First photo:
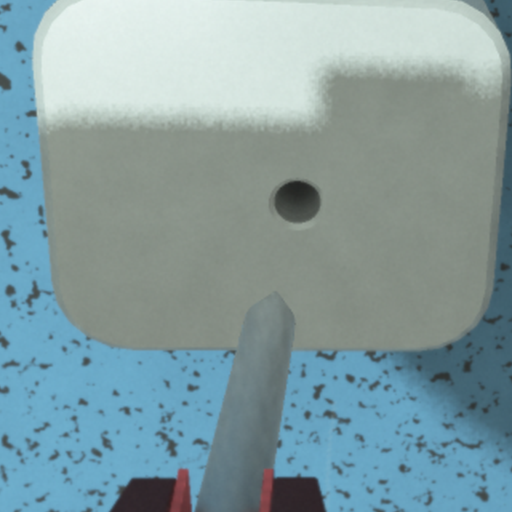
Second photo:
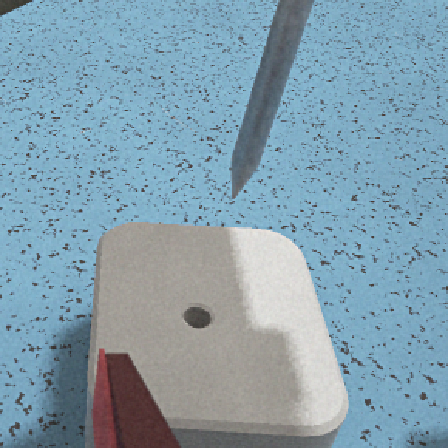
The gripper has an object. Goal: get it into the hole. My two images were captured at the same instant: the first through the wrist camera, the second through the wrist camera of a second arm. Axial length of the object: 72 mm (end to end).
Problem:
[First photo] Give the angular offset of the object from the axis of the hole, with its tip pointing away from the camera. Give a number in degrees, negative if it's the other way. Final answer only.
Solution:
5
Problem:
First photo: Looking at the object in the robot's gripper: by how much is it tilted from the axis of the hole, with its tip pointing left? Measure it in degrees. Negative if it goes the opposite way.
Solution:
-2
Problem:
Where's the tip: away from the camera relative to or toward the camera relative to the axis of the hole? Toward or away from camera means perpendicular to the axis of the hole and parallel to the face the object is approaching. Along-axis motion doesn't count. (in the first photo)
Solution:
Toward
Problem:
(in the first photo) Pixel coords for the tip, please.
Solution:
[275, 294]
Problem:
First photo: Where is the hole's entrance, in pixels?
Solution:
[297, 204]
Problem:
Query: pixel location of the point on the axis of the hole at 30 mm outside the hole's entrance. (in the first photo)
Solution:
[289, 319]
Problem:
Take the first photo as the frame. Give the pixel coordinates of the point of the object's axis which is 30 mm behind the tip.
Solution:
[245, 442]
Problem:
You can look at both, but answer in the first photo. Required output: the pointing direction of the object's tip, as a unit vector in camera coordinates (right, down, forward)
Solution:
[-0.09, -0.32, 0.94]
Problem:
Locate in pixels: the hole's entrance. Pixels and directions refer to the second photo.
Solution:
[197, 315]
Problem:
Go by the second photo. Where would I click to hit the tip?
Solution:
[233, 196]
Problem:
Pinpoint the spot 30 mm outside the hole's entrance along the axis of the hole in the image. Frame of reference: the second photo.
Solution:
[219, 200]
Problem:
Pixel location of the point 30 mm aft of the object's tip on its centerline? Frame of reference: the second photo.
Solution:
[285, 35]
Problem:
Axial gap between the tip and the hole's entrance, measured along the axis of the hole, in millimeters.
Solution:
30 mm
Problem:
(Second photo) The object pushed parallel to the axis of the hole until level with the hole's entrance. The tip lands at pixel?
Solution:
[210, 311]
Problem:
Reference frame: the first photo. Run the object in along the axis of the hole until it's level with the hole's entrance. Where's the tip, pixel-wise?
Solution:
[286, 183]
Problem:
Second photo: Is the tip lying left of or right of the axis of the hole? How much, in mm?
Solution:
Right, 2 mm
